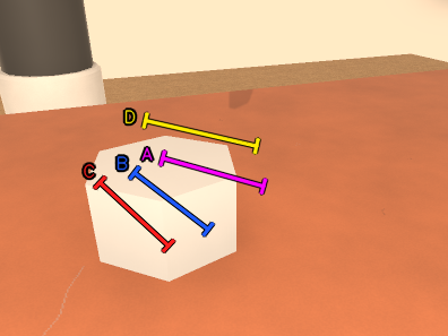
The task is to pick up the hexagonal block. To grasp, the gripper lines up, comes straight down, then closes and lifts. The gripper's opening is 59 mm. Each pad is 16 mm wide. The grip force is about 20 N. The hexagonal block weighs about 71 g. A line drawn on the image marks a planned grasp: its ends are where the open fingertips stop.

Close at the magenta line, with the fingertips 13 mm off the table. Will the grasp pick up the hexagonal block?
No.
